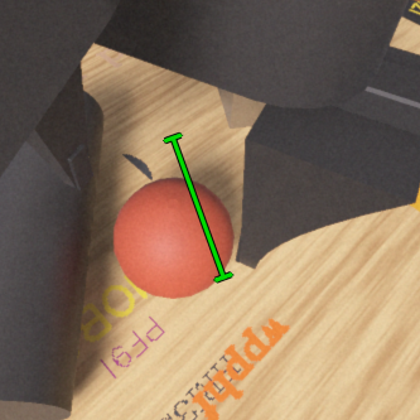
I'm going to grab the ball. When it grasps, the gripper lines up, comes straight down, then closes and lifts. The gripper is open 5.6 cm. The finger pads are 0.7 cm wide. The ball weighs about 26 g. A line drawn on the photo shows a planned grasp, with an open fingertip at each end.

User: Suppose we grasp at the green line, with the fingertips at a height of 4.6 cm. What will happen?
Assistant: The fingers miss it, and close on air.
